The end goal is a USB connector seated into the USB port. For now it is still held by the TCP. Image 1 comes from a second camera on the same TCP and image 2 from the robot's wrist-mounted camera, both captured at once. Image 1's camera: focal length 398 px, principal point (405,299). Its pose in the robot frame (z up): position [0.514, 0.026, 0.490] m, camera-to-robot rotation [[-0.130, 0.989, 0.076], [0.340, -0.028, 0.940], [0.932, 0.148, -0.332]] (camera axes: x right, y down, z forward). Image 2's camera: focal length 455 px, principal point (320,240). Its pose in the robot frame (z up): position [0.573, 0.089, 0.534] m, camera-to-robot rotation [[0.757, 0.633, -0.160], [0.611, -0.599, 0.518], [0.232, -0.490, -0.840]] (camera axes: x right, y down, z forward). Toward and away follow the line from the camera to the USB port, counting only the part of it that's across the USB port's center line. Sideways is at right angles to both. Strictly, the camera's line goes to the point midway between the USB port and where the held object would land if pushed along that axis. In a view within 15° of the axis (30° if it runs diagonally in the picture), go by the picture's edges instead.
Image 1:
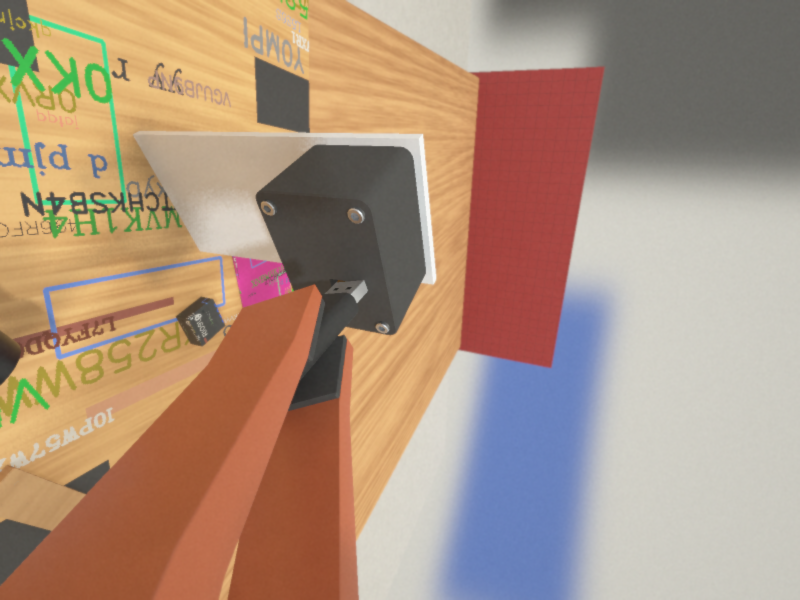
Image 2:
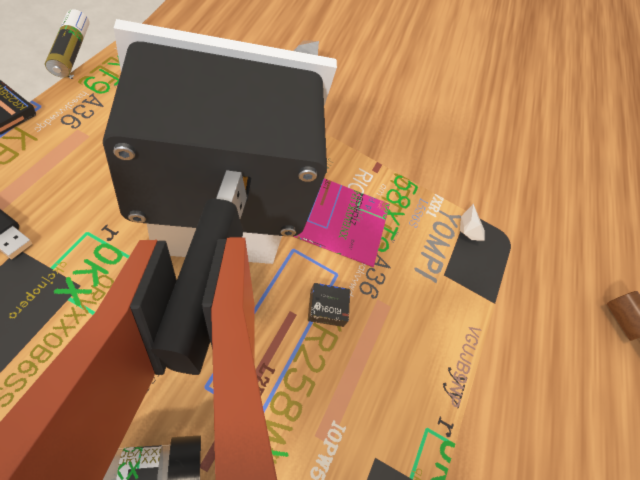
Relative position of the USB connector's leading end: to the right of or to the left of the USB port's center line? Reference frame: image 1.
Right

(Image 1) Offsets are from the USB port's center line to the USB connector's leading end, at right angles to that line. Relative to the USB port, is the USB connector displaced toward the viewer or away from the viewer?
Toward the viewer

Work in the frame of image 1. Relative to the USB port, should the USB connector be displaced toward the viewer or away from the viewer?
Away from the viewer

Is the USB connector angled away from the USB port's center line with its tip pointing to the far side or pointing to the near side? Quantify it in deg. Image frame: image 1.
Far side, 9°

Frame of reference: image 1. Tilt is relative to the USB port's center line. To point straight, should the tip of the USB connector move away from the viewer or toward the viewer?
toward

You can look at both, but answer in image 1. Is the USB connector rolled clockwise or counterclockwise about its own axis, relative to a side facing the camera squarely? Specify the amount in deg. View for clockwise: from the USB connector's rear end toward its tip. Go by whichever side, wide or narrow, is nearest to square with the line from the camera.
Clockwise, 33°

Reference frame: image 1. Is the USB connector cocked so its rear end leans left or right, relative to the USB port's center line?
Left

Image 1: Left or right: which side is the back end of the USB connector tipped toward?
Left

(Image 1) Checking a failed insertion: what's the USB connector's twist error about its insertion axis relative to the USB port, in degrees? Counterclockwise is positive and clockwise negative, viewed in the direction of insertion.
13°

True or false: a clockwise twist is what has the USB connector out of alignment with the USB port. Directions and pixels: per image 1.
False
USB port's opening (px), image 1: (346,286)
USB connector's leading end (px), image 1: (352,286)
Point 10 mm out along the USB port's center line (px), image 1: (333,305)
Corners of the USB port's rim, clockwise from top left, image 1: (329,278), (360,283), (363,294), (332,289)
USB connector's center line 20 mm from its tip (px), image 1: (322,316)
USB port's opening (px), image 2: (240,188)
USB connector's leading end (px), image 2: (237,184)
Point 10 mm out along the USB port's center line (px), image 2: (238,217)
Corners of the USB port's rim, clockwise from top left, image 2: (233,174), (251,177), (247,201), (230,199)
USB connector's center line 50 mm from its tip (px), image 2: (181,348)
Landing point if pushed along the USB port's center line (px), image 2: (237,182)
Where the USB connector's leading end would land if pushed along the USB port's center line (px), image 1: (353,285)

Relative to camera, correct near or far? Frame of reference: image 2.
Far

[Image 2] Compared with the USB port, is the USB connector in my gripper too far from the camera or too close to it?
It's too close to the camera.

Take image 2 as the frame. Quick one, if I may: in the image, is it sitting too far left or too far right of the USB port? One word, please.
left
